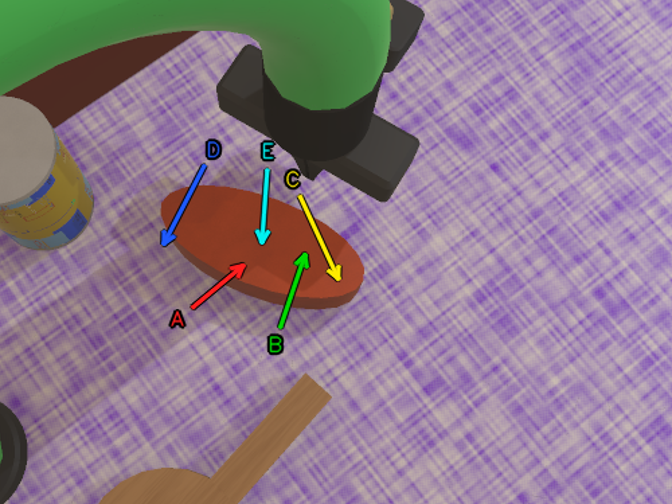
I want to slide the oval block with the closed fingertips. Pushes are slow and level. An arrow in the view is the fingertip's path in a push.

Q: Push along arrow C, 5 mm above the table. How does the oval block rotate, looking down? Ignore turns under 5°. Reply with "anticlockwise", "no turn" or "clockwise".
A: clockwise

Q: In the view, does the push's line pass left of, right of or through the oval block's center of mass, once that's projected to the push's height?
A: Right of it

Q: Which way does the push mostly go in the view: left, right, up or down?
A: down

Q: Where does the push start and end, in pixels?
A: From [300, 196] to [338, 278]
